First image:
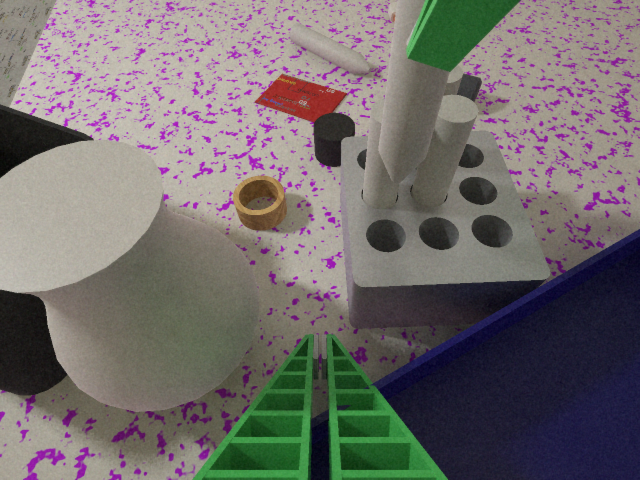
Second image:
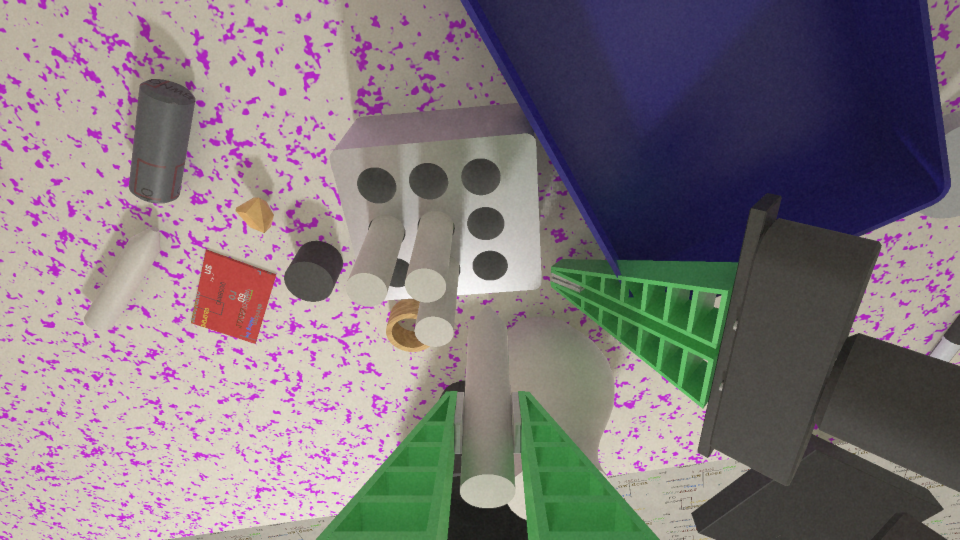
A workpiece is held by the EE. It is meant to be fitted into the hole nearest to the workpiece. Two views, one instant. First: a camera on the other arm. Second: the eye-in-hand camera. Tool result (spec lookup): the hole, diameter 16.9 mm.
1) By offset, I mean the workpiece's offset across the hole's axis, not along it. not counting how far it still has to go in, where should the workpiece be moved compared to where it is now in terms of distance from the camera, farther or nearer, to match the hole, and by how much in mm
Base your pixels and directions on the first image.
nearer, 1.0 mm
